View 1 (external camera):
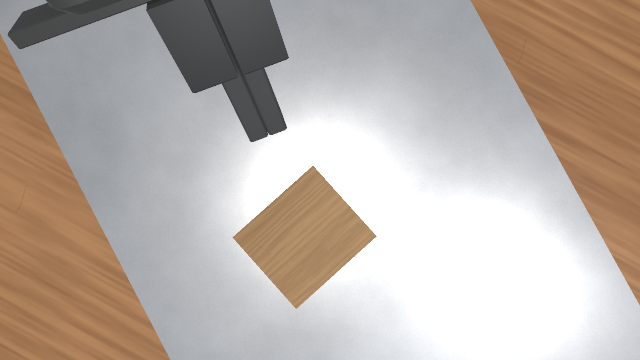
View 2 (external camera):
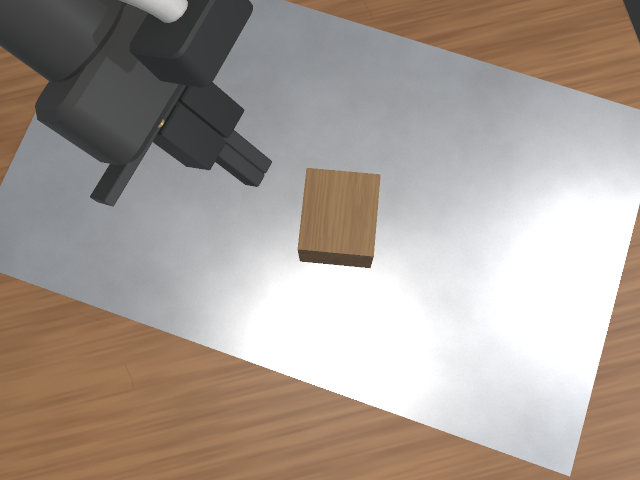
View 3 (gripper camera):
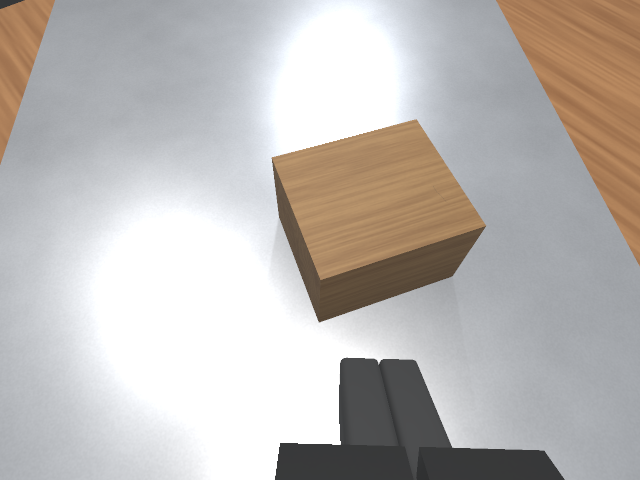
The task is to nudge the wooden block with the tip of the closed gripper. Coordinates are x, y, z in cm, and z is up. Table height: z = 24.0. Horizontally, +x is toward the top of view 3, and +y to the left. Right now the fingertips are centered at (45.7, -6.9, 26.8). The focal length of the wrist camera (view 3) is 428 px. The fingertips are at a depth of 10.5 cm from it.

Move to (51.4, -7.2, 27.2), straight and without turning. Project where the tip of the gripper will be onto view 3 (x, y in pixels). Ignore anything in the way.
(376, 184)

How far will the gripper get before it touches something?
About 2.4 cm

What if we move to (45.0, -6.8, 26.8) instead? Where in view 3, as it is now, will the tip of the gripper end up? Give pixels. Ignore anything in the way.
(373, 412)

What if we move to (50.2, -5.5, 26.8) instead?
(317, 227)

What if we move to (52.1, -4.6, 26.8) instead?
(292, 175)

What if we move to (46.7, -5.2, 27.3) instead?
(306, 337)

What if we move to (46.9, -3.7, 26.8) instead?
(247, 335)
